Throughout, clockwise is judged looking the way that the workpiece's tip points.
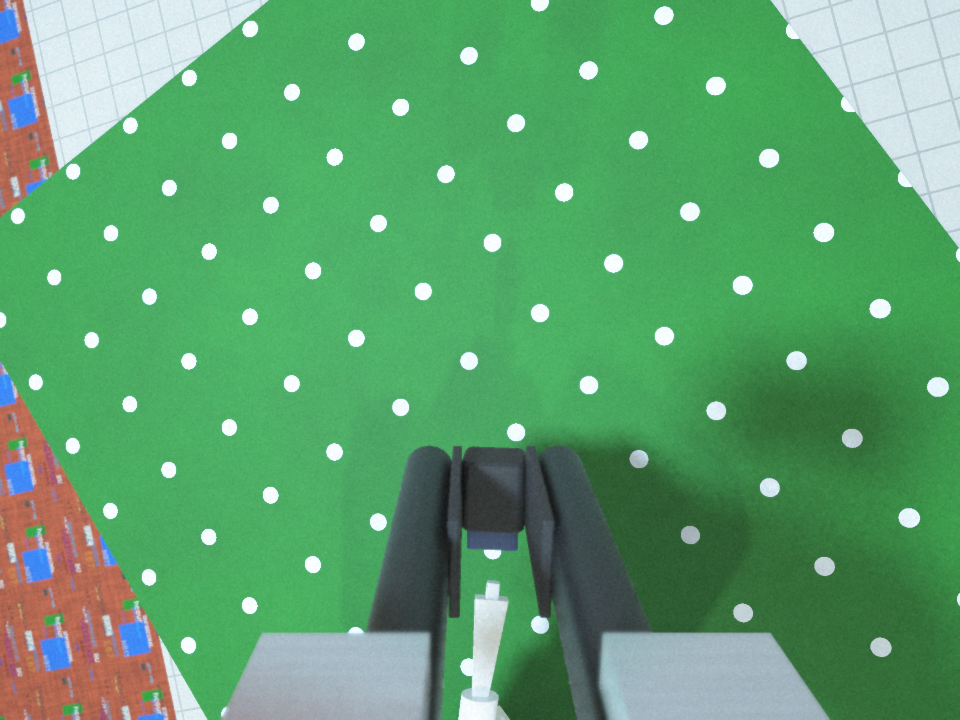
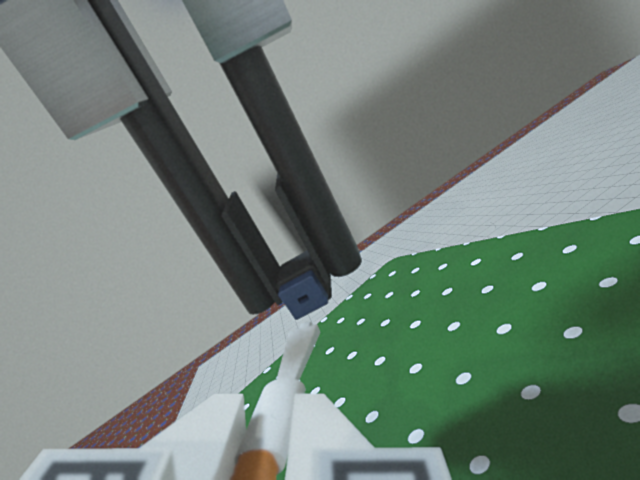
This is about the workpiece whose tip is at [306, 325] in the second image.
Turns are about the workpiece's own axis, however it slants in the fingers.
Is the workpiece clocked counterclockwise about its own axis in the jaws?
Yes
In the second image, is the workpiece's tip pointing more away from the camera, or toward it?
Away
